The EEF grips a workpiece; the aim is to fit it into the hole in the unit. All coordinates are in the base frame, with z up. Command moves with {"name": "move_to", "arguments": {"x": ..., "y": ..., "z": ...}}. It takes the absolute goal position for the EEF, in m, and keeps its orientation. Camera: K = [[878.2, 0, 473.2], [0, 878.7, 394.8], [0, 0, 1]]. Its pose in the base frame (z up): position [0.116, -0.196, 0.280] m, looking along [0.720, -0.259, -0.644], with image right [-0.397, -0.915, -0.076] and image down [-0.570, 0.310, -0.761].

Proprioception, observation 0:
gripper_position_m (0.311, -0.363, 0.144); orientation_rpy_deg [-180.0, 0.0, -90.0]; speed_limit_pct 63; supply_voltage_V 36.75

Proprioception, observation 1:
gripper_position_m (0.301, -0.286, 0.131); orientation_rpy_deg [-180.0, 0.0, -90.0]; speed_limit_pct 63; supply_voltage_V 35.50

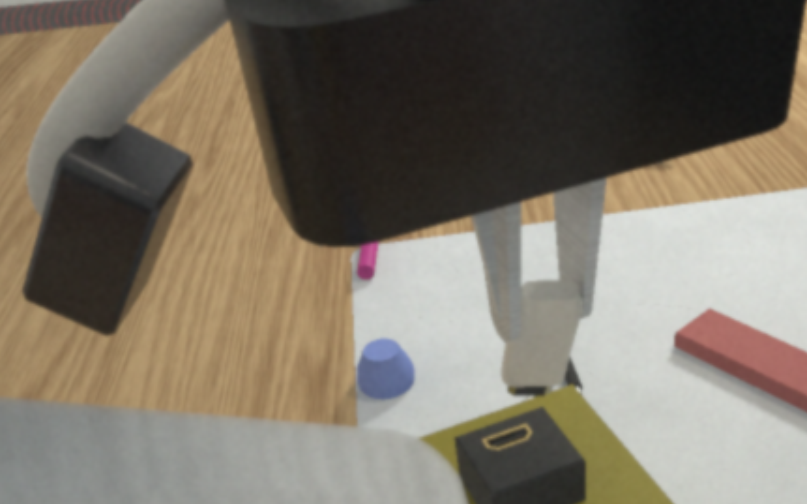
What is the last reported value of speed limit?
63%
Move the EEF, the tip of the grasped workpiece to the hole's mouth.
{"name": "move_to", "arguments": {"x": 0.306, "y": -0.280, "z": 0.109}}
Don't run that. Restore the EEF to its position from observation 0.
{"name": "move_to", "arguments": {"x": 0.311, "y": -0.363, "z": 0.144}}
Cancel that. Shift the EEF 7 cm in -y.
{"name": "move_to", "arguments": {"x": 0.301, "y": -0.356, "z": 0.131}}
